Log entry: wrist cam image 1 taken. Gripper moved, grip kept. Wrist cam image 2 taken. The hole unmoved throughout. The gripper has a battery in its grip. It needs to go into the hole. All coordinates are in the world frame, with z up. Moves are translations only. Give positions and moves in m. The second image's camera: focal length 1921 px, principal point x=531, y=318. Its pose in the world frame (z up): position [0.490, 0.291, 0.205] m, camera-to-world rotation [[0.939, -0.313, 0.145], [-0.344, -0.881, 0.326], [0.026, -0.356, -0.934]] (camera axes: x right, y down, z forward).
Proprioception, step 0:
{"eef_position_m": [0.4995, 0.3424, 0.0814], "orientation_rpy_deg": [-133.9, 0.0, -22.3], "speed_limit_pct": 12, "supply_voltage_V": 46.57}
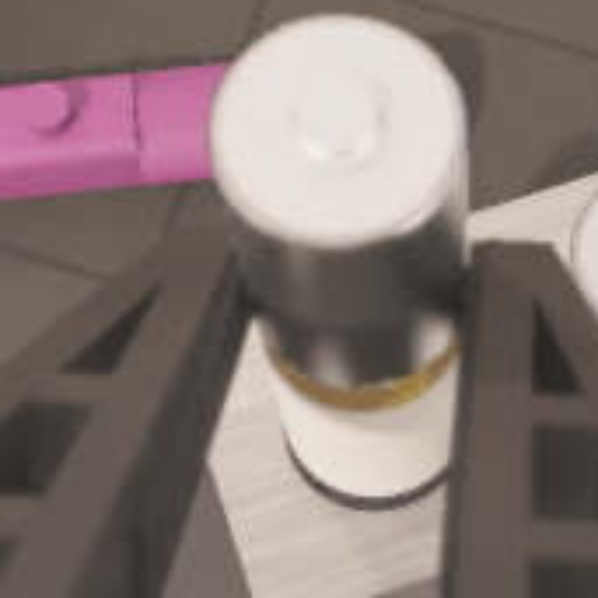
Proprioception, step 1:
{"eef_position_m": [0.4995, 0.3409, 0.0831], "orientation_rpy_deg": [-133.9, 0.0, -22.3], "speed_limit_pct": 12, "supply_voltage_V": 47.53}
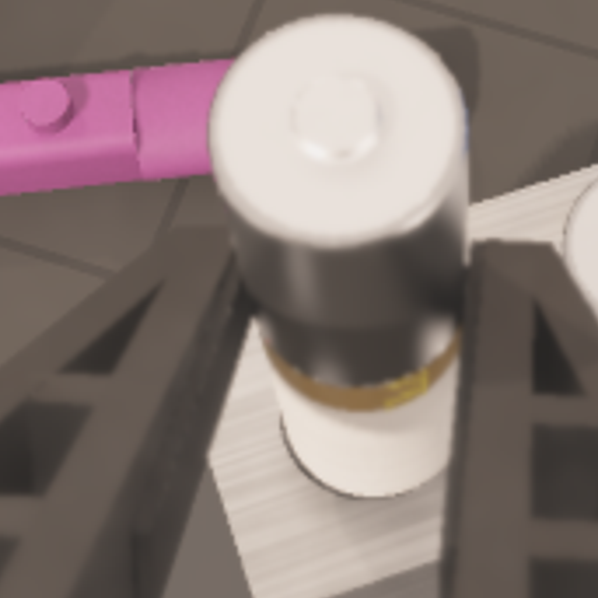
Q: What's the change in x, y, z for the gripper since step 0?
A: [0.0000, -0.0015, 0.0017]
